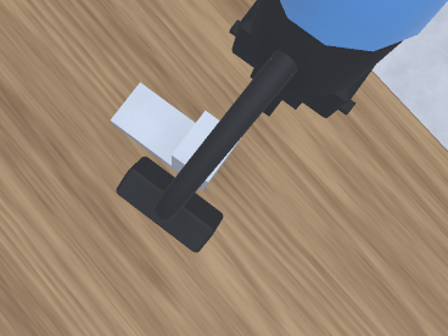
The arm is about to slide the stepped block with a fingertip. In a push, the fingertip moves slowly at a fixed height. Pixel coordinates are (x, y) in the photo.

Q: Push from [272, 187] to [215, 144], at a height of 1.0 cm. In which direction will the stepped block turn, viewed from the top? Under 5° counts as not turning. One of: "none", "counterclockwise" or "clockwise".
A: counterclockwise
